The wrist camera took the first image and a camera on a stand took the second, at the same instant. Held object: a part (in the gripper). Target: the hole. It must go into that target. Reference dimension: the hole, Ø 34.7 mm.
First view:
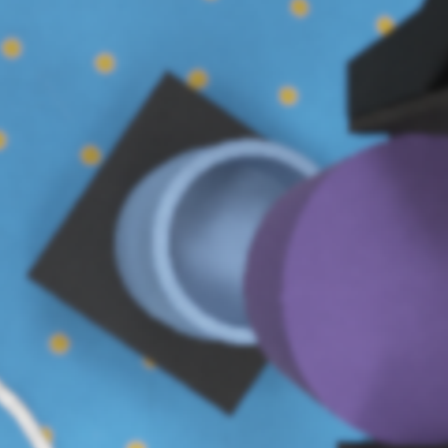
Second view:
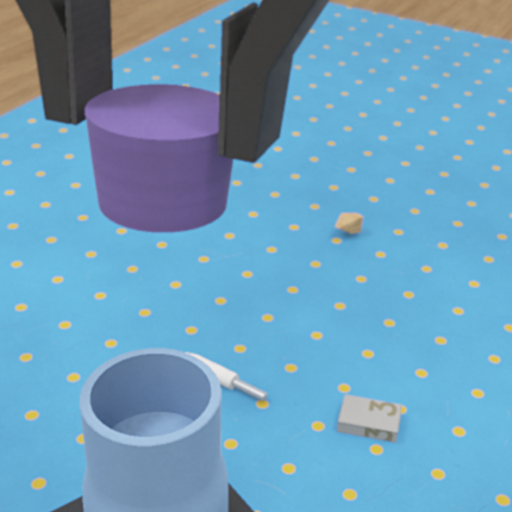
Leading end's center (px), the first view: [352, 283]
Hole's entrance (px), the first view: [253, 242]
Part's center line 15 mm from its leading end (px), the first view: [396, 287]
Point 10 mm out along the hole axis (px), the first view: [264, 241]
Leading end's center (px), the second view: [163, 202]
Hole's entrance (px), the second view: [151, 392]
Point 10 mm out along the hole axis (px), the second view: [149, 366]
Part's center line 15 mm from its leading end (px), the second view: [163, 146]
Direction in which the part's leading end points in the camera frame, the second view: [-0.08, 0.88, 0.47]
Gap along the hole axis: 65 mm
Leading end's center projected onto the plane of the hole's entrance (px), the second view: [170, 397]
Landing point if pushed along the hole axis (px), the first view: [254, 272]
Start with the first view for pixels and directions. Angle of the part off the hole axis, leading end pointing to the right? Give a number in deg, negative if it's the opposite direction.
-4
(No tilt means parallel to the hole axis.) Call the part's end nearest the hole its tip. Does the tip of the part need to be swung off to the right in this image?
Yes.
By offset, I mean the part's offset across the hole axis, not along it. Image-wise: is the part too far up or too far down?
Too far down
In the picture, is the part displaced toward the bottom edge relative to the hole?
Yes
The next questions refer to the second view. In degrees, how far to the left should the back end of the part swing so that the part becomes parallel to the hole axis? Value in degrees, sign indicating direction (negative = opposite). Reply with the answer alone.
2
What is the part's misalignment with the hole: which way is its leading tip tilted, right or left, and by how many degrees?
Left, 2 degrees
